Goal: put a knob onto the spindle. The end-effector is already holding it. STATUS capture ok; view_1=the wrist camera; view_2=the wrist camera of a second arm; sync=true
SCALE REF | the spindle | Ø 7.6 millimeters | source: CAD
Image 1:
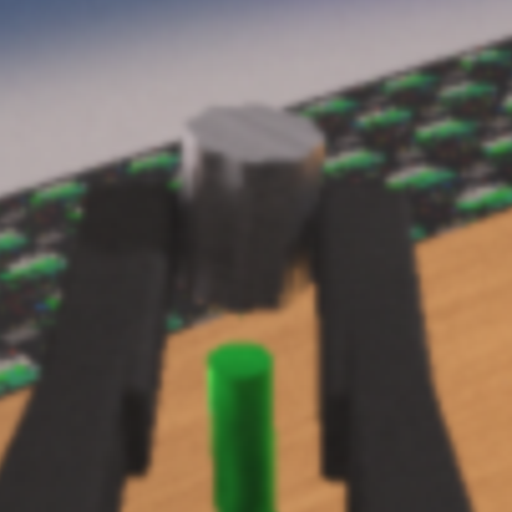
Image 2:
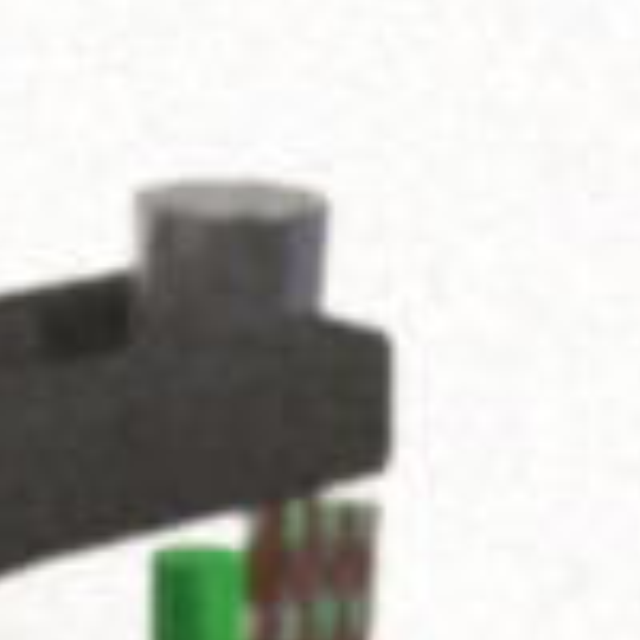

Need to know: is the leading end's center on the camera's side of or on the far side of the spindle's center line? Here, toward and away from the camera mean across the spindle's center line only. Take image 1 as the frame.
far side

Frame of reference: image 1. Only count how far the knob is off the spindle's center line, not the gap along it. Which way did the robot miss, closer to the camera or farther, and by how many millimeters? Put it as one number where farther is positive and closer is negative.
+2.6 mm
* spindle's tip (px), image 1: (239, 359)
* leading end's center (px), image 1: (241, 281)
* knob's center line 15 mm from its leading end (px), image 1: (252, 162)
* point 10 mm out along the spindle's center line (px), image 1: (236, 283)
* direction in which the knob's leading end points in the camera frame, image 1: [-0.07, 0.89, 0.44]
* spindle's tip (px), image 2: (192, 553)
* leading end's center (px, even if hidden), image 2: (220, 442)
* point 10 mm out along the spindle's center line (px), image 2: (189, 429)
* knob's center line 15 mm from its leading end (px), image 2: (230, 247)
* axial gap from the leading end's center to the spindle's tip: 8.7 mm
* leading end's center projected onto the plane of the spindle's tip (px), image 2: (221, 548)
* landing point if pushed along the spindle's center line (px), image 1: (243, 346)
